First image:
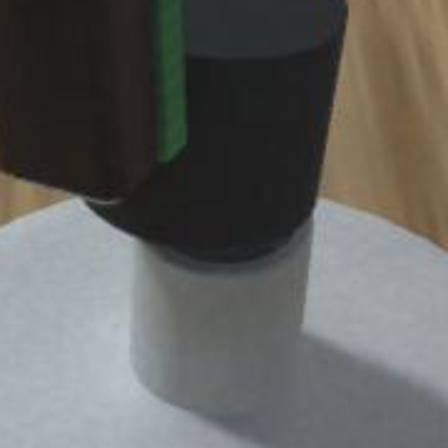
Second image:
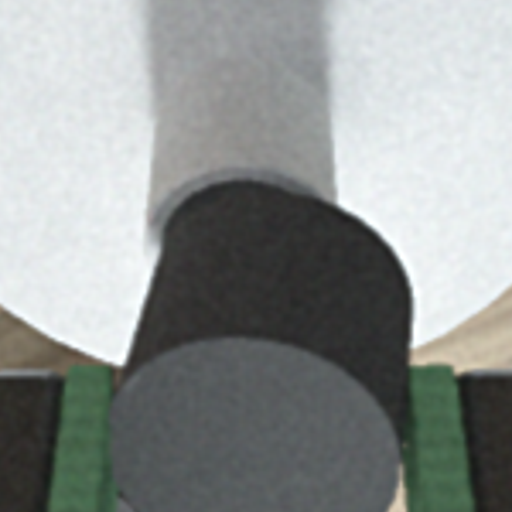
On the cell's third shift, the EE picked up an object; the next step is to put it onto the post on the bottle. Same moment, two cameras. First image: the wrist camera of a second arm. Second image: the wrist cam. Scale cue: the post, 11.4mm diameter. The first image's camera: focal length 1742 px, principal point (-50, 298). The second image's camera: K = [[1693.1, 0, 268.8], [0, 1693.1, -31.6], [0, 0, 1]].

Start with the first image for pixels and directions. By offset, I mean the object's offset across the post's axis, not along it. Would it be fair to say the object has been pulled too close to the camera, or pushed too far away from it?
pulled

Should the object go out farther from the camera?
Yes

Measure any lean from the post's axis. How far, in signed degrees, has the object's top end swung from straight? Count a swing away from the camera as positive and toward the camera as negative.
+7°

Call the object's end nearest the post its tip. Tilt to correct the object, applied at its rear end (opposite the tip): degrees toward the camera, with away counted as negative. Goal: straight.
7°

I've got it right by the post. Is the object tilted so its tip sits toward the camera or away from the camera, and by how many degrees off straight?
Tip toward the camera, 7°

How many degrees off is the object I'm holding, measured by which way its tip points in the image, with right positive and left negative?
-3°

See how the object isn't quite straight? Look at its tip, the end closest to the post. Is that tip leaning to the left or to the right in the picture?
Left

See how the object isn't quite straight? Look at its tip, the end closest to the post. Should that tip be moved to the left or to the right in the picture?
Right

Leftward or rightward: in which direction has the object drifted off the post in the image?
Leftward

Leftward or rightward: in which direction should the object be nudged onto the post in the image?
Rightward

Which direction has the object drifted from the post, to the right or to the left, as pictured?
It has drifted to the left.
